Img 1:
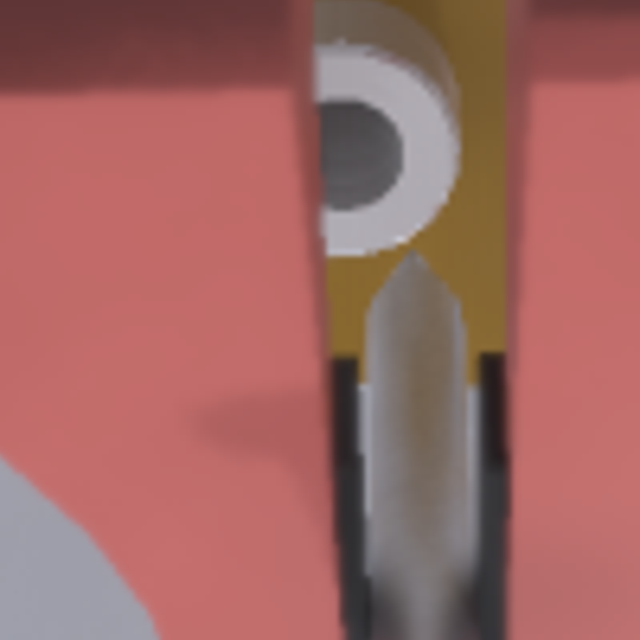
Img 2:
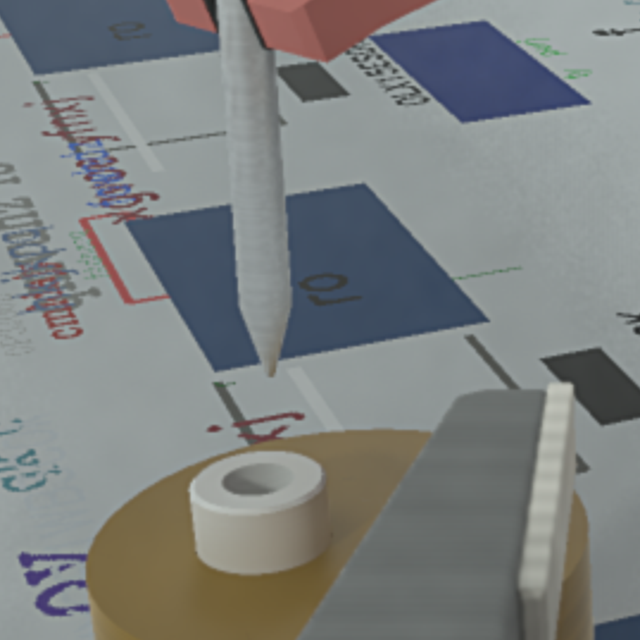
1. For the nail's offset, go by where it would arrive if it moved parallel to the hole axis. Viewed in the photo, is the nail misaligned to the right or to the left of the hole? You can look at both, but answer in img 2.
Right
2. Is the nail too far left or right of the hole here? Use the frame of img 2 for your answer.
right
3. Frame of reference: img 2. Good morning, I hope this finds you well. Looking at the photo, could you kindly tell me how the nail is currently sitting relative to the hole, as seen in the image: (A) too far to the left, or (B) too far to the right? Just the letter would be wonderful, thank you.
B
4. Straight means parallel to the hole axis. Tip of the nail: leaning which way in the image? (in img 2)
Left
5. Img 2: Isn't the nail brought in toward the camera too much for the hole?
Yes
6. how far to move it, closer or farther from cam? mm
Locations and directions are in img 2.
farther, 3 mm
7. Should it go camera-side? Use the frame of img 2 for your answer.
No.
